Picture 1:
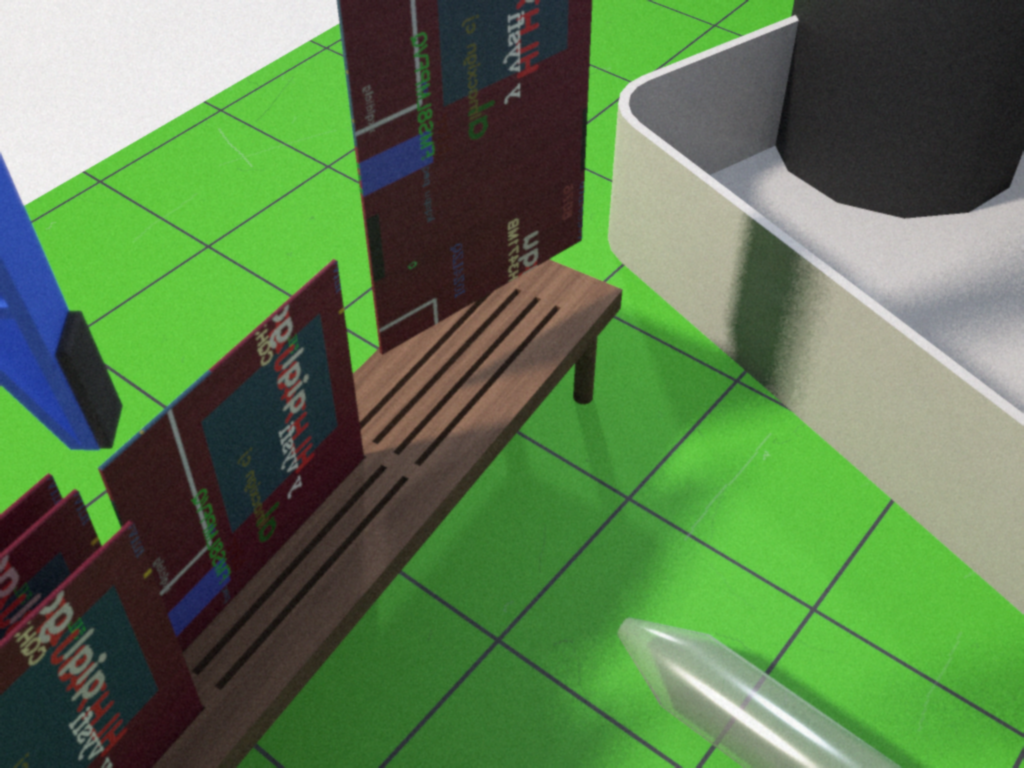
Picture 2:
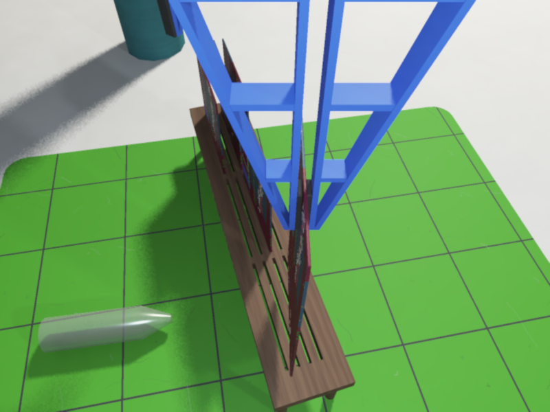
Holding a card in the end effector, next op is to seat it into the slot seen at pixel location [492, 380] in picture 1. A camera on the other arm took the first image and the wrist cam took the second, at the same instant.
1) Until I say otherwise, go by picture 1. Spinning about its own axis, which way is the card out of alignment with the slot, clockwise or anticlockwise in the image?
It's out clockwise.
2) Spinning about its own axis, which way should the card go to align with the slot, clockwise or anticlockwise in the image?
It should go anticlockwise.
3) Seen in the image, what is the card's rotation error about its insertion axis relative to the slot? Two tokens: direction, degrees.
clockwise 17
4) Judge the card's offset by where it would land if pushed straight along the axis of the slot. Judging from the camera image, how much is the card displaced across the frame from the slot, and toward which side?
1.1 mm toward the left
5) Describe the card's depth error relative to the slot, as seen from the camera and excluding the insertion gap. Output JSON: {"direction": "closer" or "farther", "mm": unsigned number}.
{"direction": "farther", "mm": 10.7}
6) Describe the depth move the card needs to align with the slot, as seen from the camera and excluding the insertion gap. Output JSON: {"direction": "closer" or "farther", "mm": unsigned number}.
{"direction": "closer", "mm": 10.7}
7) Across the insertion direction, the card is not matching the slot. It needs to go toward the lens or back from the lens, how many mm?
Toward the lens, 10.7 mm.
